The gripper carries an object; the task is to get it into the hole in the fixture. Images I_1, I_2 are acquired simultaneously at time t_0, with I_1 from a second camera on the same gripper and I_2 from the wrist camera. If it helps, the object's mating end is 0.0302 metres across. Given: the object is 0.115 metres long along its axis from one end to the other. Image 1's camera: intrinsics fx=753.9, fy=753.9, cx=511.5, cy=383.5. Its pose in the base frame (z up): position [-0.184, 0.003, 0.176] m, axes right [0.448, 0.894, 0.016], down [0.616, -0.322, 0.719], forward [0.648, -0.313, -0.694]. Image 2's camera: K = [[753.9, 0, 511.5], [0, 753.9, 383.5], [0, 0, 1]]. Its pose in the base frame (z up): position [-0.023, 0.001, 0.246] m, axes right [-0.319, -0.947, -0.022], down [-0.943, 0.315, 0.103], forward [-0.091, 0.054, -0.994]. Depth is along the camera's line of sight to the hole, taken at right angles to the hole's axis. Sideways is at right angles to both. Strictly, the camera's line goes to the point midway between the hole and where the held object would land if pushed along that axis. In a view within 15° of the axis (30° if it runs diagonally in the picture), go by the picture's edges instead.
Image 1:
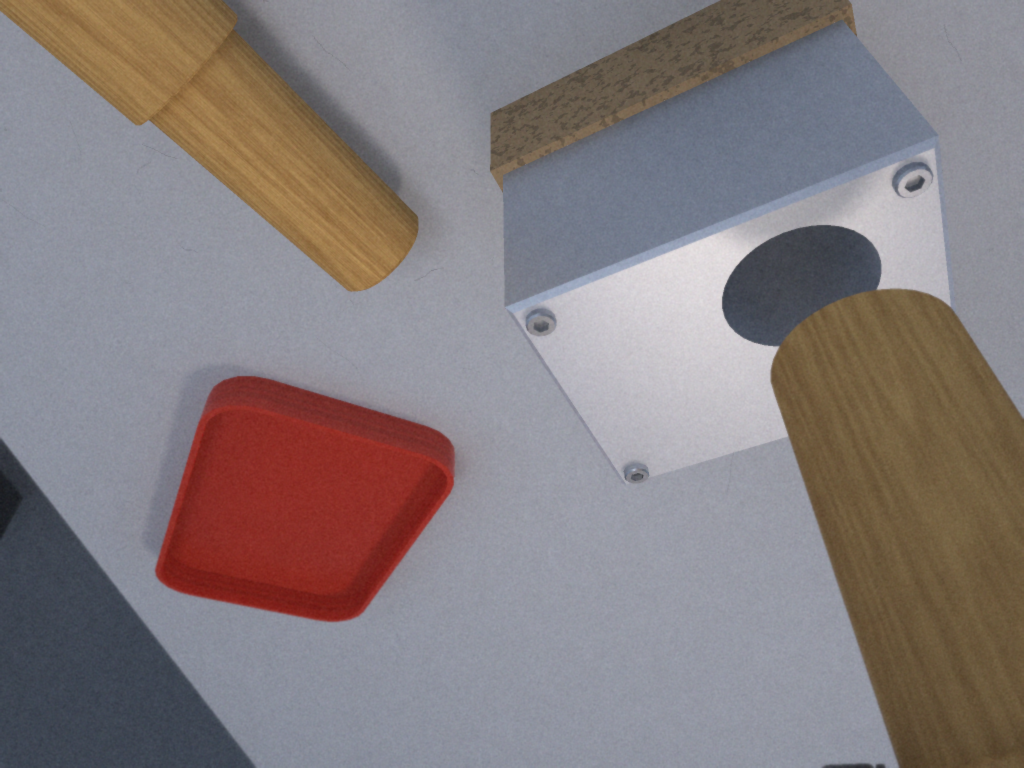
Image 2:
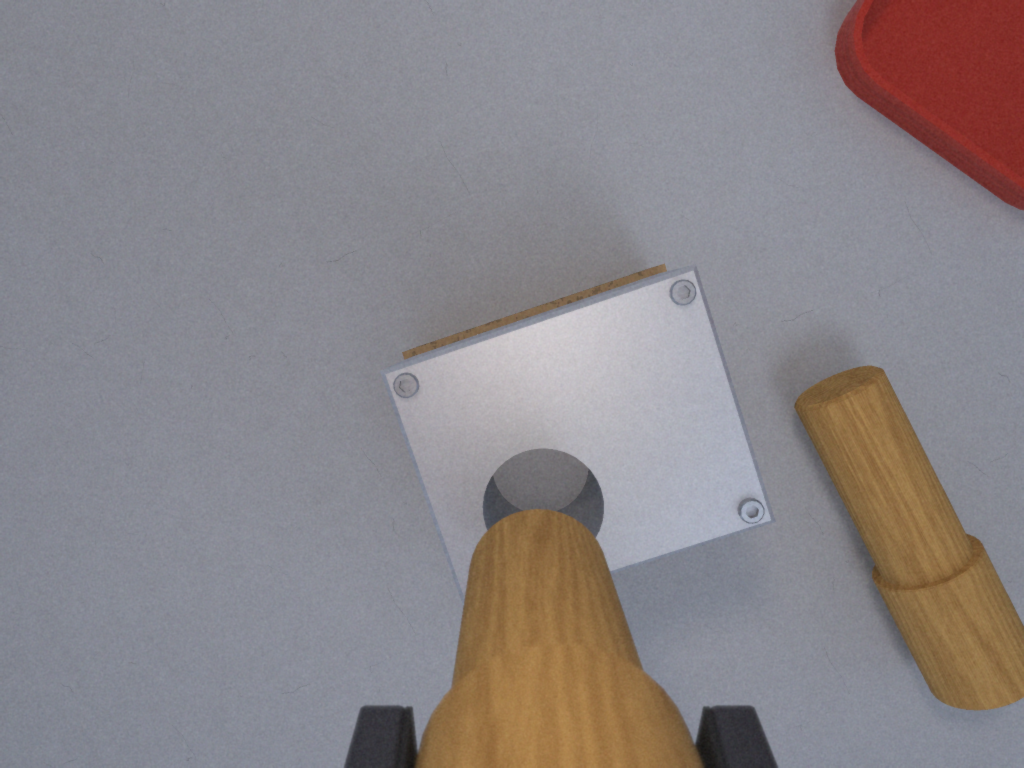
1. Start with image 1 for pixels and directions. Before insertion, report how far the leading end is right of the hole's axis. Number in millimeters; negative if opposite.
4.6
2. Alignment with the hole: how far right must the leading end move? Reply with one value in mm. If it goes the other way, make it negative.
-4.6
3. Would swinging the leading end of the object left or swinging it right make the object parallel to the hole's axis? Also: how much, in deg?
0°
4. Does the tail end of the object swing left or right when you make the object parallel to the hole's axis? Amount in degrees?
0°
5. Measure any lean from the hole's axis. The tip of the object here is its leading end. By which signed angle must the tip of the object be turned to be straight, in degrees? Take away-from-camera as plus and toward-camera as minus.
-2°
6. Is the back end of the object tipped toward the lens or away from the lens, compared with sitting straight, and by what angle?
Toward the lens, 2°
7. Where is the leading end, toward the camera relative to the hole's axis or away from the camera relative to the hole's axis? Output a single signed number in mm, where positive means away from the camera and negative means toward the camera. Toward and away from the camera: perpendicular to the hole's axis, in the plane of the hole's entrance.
-6.0
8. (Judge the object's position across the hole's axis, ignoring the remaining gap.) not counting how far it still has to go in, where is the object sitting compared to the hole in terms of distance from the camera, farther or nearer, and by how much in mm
nearer, 6.0 mm
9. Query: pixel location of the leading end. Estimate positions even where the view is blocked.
(861, 355)
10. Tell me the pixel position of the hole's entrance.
(800, 290)
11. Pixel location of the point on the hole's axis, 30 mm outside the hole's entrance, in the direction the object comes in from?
(849, 400)
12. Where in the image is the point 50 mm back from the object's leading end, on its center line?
(993, 635)
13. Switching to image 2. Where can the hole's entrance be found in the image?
(543, 508)
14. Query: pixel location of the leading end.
(537, 573)
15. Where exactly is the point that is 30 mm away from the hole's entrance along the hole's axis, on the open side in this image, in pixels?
(546, 545)
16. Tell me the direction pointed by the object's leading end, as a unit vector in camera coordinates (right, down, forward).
[0.00, -0.13, 0.99]
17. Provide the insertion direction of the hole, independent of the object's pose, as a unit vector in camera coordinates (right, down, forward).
[0.02, -0.10, 0.99]
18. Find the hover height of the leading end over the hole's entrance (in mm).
26.7 mm
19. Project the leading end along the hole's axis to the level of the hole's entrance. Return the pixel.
(536, 536)
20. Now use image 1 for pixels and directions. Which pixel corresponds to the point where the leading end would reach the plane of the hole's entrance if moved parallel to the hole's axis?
(814, 259)
